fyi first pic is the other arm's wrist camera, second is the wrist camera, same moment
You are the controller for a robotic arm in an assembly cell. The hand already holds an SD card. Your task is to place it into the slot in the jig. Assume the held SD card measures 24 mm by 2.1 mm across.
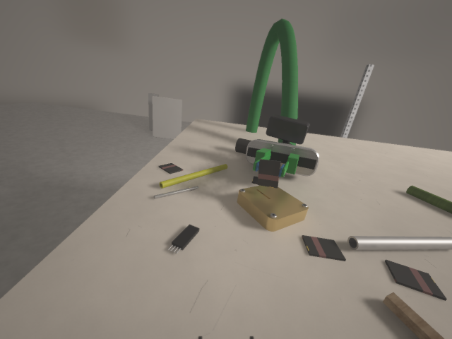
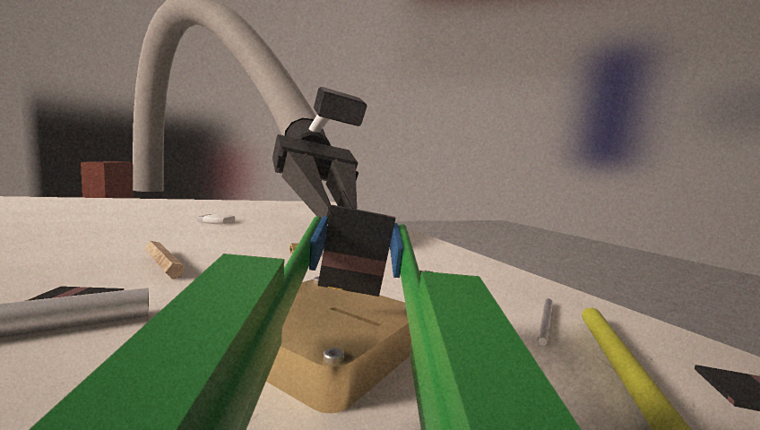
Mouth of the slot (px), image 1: (263, 194)
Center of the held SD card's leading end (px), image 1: (267, 186)
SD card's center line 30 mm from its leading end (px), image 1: (269, 161)
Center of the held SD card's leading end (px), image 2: (348, 290)
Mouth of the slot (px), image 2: (354, 316)
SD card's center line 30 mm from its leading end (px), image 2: (362, 216)
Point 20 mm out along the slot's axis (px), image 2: (357, 267)
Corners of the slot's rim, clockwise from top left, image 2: (329, 308), (333, 307), (381, 324), (378, 326)
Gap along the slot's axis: 10.9 mm
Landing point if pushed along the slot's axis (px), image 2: (347, 317)
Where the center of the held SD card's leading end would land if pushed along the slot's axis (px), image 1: (265, 194)
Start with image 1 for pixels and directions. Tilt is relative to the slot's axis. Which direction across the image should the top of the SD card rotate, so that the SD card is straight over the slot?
Right
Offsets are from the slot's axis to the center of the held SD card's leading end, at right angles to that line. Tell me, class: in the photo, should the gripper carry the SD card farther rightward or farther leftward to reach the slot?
It should carry it farther leftward.
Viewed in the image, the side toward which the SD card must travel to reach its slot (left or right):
Left
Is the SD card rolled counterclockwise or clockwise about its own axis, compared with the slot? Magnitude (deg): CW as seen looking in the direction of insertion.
Counterclockwise, 35 degrees
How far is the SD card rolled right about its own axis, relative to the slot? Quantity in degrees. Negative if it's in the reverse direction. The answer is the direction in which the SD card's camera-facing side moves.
35
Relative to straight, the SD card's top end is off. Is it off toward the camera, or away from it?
away
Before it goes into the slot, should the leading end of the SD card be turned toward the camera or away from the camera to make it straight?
away
